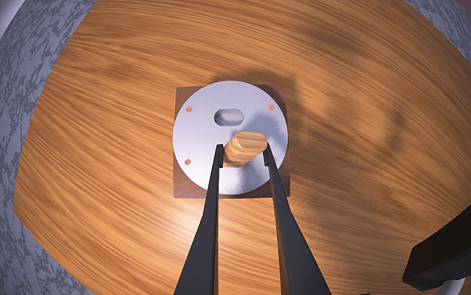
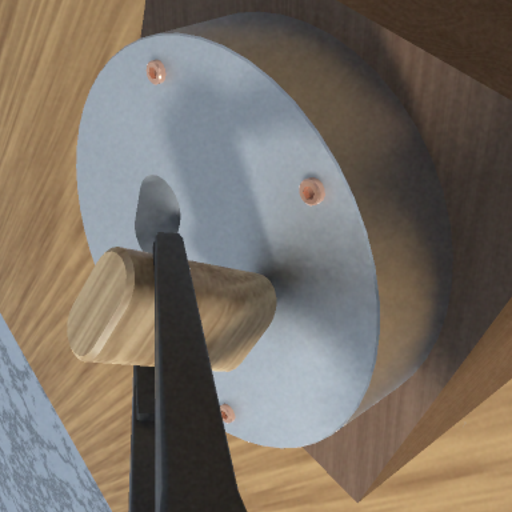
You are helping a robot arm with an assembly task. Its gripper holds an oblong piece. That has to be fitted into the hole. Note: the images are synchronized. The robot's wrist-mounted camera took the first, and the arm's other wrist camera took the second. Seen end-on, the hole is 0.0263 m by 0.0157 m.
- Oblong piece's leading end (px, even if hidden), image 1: x=230, y=159
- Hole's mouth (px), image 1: x=228, y=117
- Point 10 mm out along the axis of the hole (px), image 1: x=228, y=114
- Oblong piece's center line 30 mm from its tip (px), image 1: x=246, y=145
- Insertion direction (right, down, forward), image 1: [0.01, 0.12, 0.99]
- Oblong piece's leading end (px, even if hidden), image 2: x=242, y=323
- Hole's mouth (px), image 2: x=156, y=222
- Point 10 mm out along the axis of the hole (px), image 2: x=124, y=235
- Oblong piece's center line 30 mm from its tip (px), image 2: x=134, y=309
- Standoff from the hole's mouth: 5 mm
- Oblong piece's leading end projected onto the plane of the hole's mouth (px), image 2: x=259, y=314
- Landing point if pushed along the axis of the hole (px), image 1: x=230, y=160
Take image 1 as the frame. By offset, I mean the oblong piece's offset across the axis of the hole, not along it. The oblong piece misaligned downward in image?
Yes
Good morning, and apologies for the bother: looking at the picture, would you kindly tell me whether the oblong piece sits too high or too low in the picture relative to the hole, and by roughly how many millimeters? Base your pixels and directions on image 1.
Too low, by 37 mm
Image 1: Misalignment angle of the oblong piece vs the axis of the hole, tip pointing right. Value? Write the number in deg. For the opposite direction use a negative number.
-24
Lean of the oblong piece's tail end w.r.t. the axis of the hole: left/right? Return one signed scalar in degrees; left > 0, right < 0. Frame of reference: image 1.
-24
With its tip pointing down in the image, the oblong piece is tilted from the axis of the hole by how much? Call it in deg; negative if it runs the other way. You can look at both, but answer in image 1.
16
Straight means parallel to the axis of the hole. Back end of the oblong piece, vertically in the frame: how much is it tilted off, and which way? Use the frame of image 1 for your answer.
16°, up
